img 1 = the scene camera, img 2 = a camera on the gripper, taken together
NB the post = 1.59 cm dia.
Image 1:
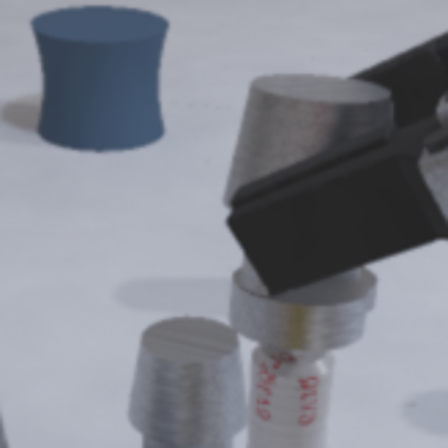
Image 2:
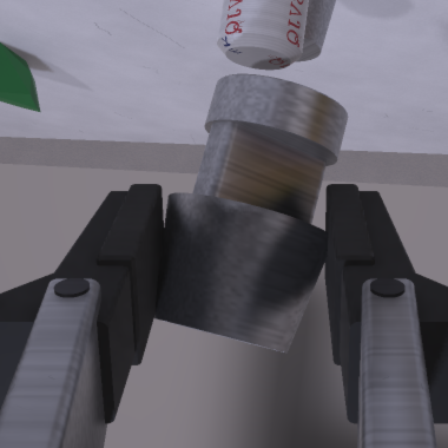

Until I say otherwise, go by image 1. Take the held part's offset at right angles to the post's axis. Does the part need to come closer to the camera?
No.
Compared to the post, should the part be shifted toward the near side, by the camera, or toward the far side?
Toward the far side, 6 mm.
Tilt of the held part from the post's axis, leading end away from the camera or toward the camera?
toward
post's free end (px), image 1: (293, 348)
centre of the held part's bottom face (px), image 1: (295, 326)
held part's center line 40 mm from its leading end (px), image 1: (318, 107)
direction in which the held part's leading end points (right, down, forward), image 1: [-0.07, 0.92, 0.38]
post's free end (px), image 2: (258, 58)
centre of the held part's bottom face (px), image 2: (282, 100)
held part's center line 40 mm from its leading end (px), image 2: (225, 316)
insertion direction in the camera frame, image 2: [0.13, -0.97, 0.21]
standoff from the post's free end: 8 mm
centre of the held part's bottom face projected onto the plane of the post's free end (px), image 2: (287, 59)
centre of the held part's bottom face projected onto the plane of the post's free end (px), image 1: (293, 363)
